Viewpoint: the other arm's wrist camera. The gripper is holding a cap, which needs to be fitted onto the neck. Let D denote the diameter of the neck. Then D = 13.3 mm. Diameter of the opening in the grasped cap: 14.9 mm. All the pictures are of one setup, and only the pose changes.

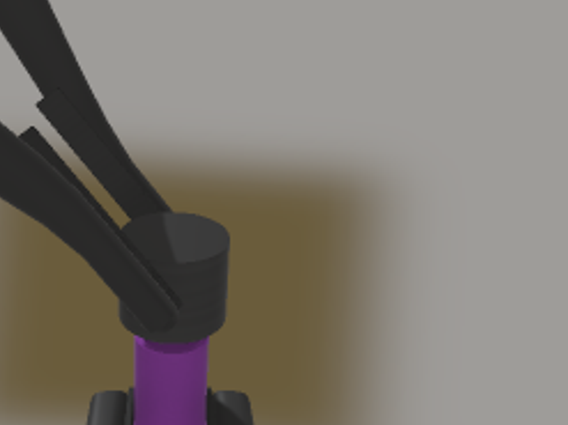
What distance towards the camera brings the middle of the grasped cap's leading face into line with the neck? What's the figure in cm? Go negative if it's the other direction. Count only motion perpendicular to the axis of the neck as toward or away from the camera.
0.0
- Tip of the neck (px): (171, 333)
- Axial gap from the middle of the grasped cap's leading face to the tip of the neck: 0.4 cm

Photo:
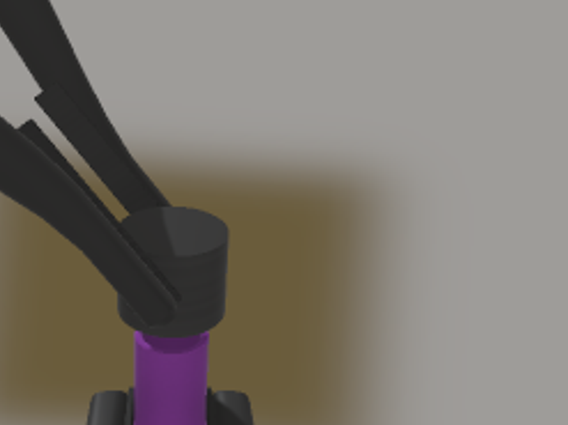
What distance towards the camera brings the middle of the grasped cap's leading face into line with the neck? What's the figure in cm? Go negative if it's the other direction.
0.0
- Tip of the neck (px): (171, 333)
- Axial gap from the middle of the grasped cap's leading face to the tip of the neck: 0.5 cm

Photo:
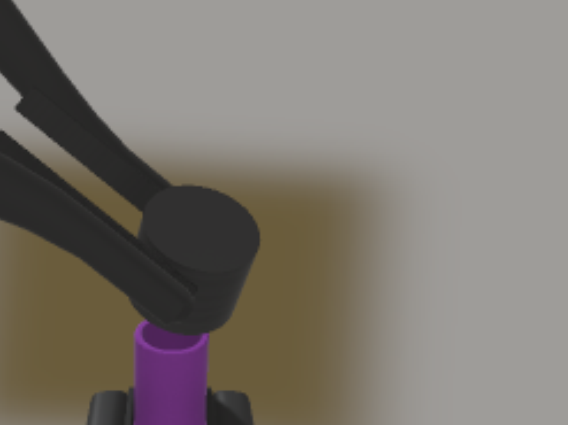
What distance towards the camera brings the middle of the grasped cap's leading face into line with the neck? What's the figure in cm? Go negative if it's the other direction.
-0.5
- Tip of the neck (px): (171, 333)
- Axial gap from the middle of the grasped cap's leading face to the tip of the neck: 1.2 cm

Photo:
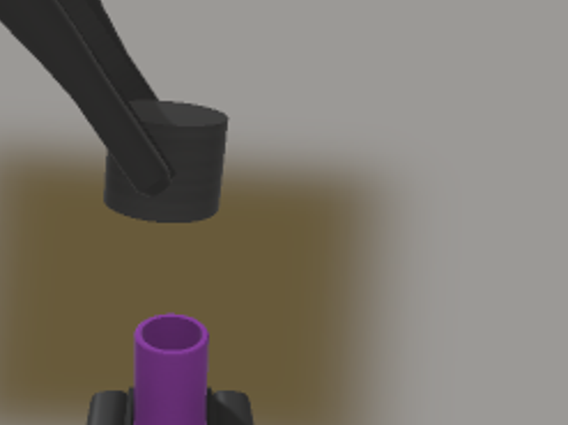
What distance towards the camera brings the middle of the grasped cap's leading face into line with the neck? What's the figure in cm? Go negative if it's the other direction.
-0.3
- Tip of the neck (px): (171, 333)
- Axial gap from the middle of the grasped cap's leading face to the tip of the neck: 2.7 cm

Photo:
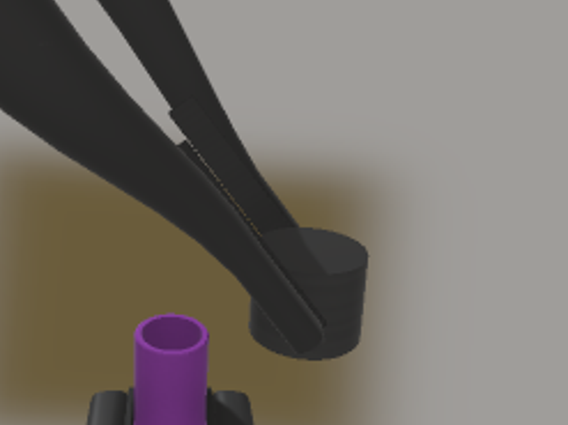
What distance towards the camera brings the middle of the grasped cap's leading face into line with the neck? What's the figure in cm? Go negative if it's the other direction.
-0.2
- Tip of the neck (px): (171, 333)
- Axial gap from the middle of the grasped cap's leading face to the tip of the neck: 0.4 cm

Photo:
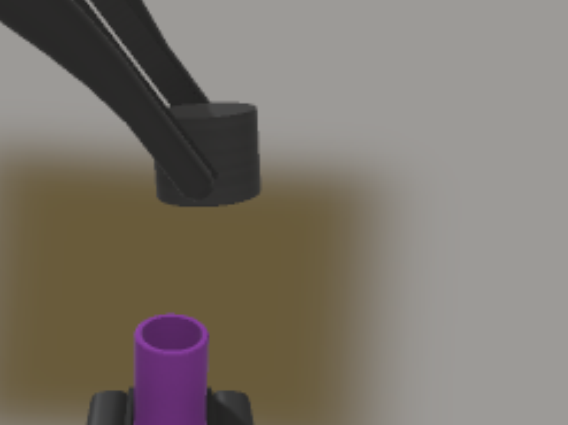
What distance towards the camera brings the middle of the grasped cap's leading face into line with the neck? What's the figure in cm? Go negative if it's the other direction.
+1.2
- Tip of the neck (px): (171, 333)
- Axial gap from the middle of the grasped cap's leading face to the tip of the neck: 2.2 cm

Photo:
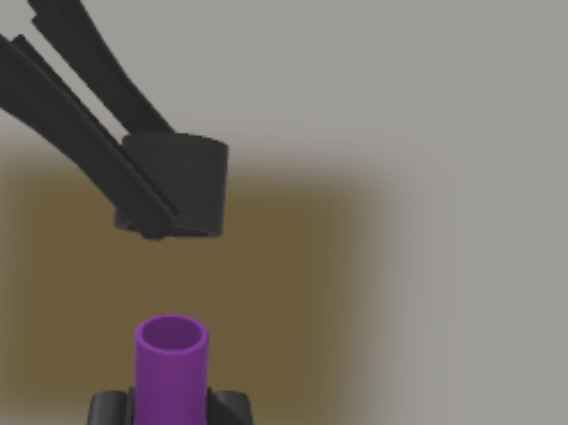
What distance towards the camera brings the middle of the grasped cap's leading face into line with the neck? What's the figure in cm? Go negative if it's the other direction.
+0.2
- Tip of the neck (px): (171, 333)
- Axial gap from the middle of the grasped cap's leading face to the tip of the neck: 1.9 cm

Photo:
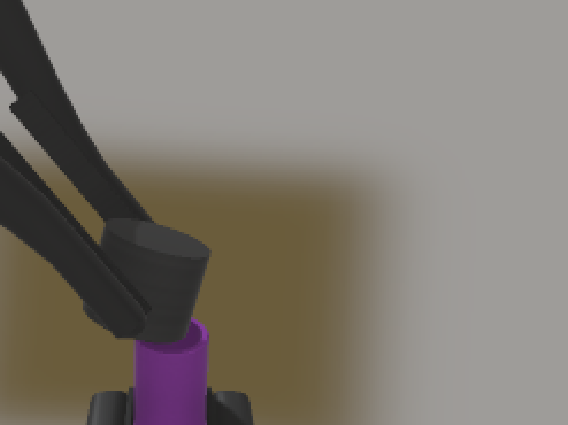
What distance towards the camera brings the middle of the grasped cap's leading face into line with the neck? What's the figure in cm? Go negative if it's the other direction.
-0.1
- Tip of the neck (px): (171, 333)
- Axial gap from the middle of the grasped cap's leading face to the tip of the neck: 0.4 cm
